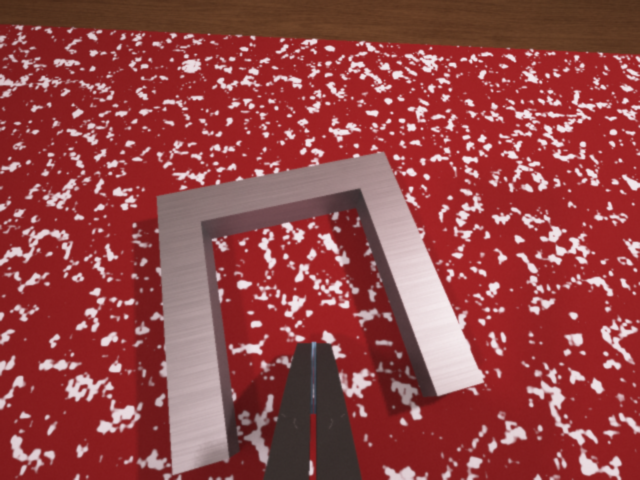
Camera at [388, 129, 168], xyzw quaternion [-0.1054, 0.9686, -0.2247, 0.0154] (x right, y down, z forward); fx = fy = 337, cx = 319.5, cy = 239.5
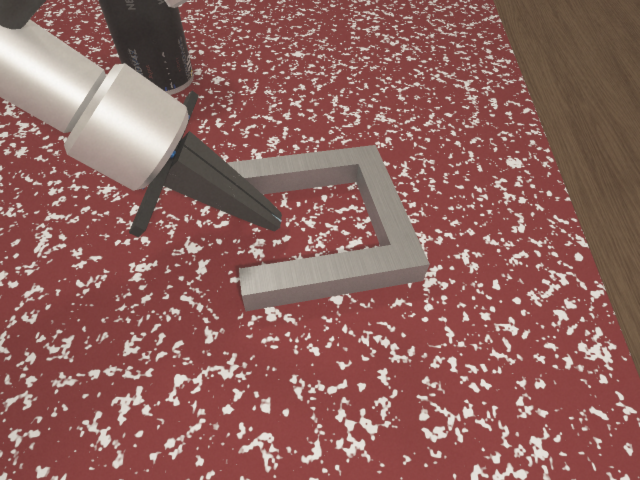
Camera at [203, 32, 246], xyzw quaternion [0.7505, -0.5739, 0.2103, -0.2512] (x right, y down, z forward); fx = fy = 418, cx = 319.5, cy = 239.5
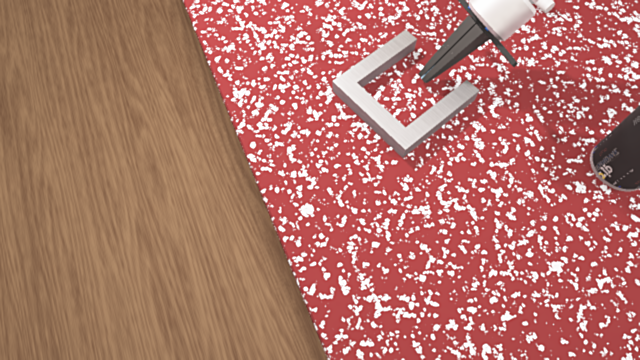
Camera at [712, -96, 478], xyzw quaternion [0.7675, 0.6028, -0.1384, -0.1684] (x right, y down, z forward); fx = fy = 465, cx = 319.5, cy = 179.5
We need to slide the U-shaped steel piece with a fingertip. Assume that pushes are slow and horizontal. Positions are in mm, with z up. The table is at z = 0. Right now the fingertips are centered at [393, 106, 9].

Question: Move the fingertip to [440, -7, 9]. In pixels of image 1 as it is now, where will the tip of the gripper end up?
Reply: [279, 141]

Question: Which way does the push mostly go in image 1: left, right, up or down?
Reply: up

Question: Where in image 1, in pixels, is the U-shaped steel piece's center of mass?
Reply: [296, 261]

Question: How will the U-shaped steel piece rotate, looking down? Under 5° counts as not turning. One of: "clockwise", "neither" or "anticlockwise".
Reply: neither

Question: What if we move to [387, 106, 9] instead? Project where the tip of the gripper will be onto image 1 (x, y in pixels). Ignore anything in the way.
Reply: [325, 349]

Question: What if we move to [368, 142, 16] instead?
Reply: [355, 453]

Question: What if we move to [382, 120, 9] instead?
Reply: [331, 385]

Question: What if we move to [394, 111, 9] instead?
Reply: [308, 356]

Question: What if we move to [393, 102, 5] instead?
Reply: [315, 339]
